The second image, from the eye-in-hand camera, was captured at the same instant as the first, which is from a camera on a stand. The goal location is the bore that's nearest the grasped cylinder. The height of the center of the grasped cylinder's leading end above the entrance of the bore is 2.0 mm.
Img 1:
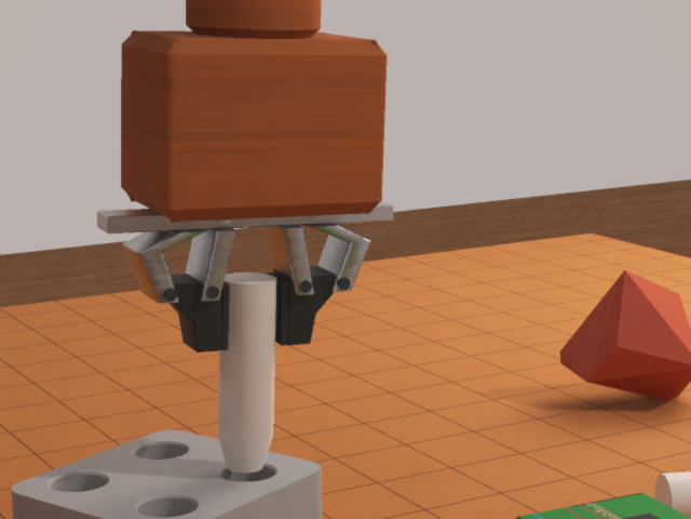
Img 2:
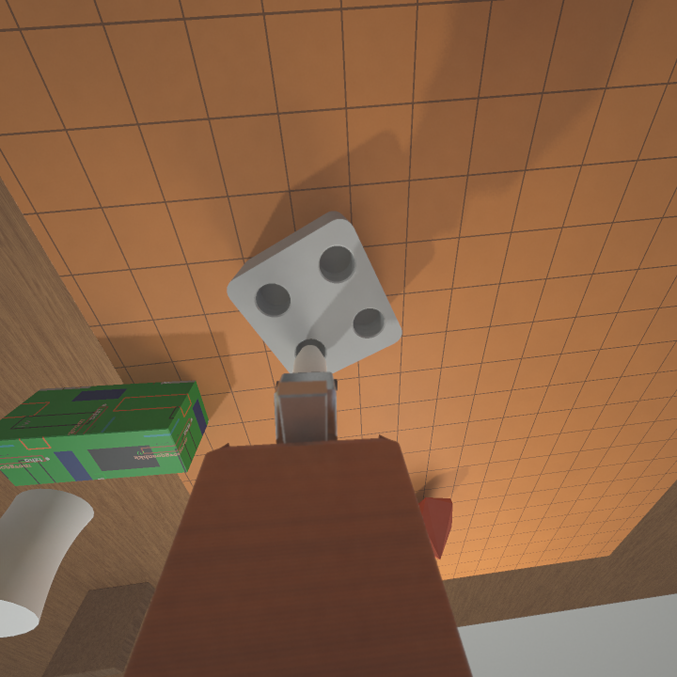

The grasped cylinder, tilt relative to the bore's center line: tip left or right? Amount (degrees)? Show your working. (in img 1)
Tip at (244, 467)
50 mm back along its center line: (247, 332)
If it were straight, that would be at (241, 332)
The difference has a component of 5.8 px right
At about 2.83 px/mm, that's 5.8 / 2.83 = 2.0 mm
Its rear end leans asin(2.0 / 50) = 2° that way, so its tip points left
So: left, 2 degrees
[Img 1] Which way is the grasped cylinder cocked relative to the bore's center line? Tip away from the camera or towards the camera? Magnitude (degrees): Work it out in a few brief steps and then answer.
Tip at (244, 467)
50 mm back along its center line: (247, 332)
If it were straight, that would be at (241, 332)
The difference has a component of 0.3 px away from the camera
At about 0.69 px/mm, that's 0.3 / 0.69 = 0.4 mm
Its rear end leans asin(0.4 / 50) = 0° that way
So: 0 degrees
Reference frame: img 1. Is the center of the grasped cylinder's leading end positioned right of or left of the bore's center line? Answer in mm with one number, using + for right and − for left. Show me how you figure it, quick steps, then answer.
Tip at (244, 467), bore at (247, 471)
Gap along the axis ≈ 2.0 mm
Pushed straight in, it lands at (244, 472)
Its miss has a component of 2.7 px left
Scale that way ≈ 2.78 px/mm
Offset = 2.7 / 2.78 = 1.0 mm
So: -1.0
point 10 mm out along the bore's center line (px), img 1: (246, 445)
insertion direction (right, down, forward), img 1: [0.01, 0.98, 0.20]
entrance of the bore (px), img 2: (310, 353)
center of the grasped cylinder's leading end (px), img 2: (310, 353)
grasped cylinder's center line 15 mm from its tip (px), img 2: (310, 367)
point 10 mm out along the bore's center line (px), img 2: (310, 361)
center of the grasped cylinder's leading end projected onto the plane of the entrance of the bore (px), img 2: (310, 351)
